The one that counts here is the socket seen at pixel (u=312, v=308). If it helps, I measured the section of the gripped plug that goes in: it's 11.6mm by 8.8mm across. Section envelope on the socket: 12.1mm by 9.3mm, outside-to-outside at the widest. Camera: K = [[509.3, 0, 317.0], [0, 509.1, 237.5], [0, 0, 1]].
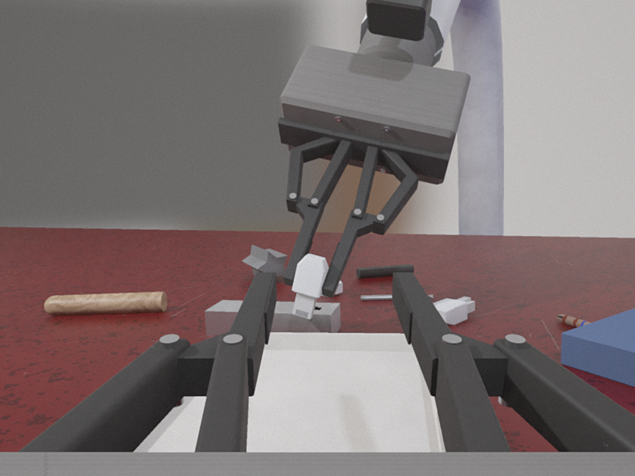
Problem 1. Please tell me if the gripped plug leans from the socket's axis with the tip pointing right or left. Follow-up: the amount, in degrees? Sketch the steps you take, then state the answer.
Tip at (302,315)
30 mm back along its center line: (312,269)
If it were straight, that would be at (300,267)
The difference has a component of 12.4 px right
At about 1.65 px/mm, that's 12.4 / 1.65 = 7.5 mm
Its top leans asin(7.5 / 30) = 14° that way, so its tip points left
Answer: Left, 14°
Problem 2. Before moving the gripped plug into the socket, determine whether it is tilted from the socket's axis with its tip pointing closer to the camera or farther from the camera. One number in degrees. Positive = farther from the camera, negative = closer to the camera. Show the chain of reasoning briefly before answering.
If it were straight, the gripped plug would be seen about 74° from end-on
It's seen about 71° from end-on
Its top leans 74 - 71 = 3° closer to the camera, so its tip points farther from the camera
Answer: +3
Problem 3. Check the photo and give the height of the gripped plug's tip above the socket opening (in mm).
1.6 mm
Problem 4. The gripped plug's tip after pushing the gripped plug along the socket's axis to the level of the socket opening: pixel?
(302,318)
